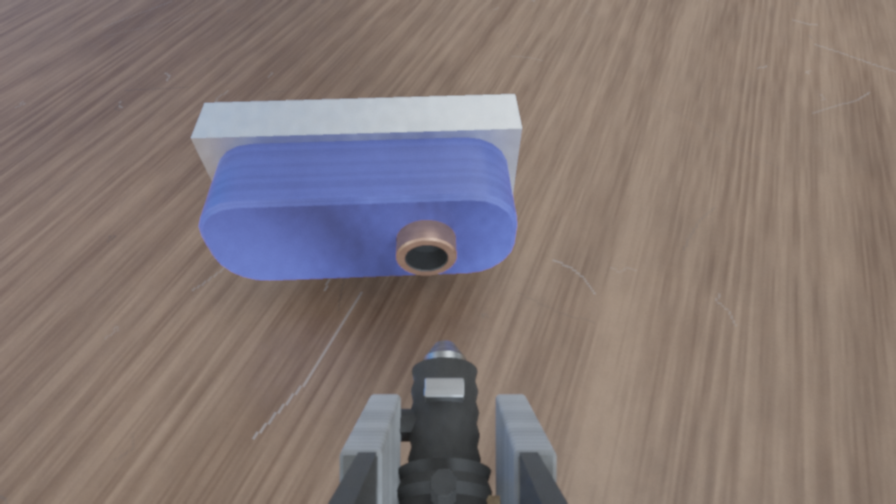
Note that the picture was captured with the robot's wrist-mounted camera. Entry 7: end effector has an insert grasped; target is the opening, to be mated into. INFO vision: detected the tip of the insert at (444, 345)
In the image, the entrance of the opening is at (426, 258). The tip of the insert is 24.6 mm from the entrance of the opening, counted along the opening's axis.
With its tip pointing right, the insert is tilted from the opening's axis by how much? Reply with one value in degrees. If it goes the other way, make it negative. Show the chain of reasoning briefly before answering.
Tip at (444, 345)
20 mm back along its center line: (444, 446)
If it were straight, that would be at (449, 445)
The difference has a component of 5.2 px left
At about 5.61 px/mm, that's 5.2 / 5.61 = 0.9 mm
Its tail end leans asin(0.9 / 20) = 3° that way, so its tip points right
Answer: 3
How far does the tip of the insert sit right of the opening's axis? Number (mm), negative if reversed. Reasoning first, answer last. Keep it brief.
Tip at (444, 345), opening at (426, 258)
Gap along the axis ≈ 24.6 mm
Pushed straight in, it lands at (440, 250)
Its miss has a component of 13.9 px right
Scale that way ≈ 4.29 px/mm
Offset = 13.9 / 4.29 = 3.2 mm
Answer: 3.2
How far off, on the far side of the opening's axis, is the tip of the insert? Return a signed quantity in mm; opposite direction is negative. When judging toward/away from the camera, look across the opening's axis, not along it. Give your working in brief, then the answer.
Tip at (444, 345), opening at (426, 258)
Gap along the axis ≈ 24.6 mm
Pushed straight in, it lands at (440, 250)
Its miss has a component of 8.1 px toward the camera
Scale that way ≈ 2.64 px/mm
Offset = 8.1 / 2.64 = 3.1 mm
Answer: -3.1
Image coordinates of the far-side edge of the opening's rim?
(427, 271)
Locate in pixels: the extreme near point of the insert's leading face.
(444, 340)
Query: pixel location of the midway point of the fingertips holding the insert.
(448, 455)
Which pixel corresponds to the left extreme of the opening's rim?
(405, 259)
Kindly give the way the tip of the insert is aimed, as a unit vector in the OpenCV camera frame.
[0.00, -0.79, 0.62]
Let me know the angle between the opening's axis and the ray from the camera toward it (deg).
52 degrees
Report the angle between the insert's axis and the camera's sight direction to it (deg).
62 degrees
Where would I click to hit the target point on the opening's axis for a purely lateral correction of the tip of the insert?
(429, 353)
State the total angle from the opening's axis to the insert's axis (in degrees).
3 degrees
